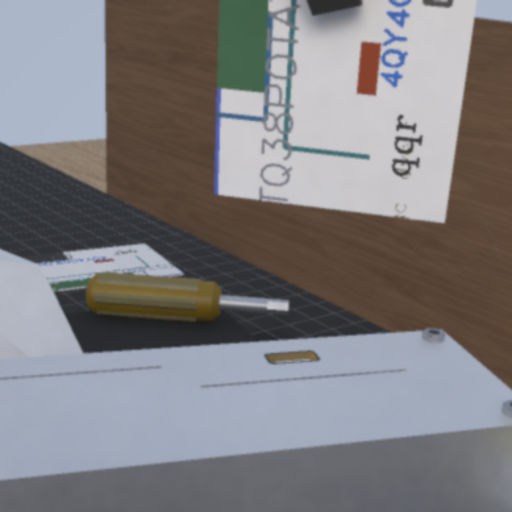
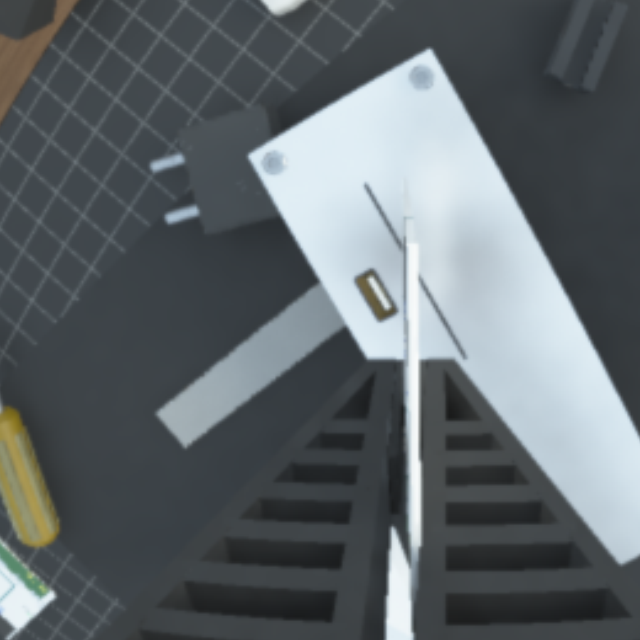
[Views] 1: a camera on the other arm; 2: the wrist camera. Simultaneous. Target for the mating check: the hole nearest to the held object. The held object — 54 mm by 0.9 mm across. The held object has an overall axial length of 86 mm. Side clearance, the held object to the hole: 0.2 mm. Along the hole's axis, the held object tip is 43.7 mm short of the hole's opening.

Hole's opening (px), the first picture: [307, 378]
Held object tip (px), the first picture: [327, 208]
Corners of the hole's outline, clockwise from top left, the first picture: [204, 385], [401, 369], [403, 371], [205, 387]
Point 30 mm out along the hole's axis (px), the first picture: [316, 264]
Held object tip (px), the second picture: [405, 309]
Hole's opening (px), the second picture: [416, 273]
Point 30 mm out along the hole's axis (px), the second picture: [411, 300]
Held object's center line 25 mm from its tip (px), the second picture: [406, 345]
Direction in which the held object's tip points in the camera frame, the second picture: [-0.06, -0.19, 0.98]
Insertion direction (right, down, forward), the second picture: [0.00, -0.19, 0.98]
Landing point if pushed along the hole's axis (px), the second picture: [413, 268]
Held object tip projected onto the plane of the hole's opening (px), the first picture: [312, 377]

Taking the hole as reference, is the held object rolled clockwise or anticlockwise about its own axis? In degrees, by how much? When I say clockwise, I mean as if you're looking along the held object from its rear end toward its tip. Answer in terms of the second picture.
29° clockwise

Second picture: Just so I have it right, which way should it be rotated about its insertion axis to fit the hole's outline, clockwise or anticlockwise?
Anticlockwise

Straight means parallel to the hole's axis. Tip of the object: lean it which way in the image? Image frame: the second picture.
Right

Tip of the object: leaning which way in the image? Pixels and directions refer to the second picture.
Left

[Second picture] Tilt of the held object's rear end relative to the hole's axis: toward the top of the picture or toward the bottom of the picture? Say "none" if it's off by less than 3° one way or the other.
none

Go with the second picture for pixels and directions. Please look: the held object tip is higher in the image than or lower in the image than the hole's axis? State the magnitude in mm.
1.2 mm higher

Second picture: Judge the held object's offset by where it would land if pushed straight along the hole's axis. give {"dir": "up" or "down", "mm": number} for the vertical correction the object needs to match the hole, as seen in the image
{"dir": "down", "mm": 1.2}
